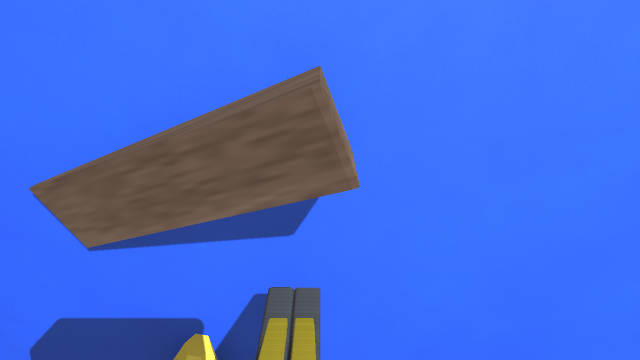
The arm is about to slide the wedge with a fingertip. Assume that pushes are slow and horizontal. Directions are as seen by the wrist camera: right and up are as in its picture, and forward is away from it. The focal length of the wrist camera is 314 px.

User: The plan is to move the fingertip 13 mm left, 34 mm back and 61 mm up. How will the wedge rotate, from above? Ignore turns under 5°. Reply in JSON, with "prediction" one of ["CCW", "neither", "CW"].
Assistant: {"prediction": "CCW"}
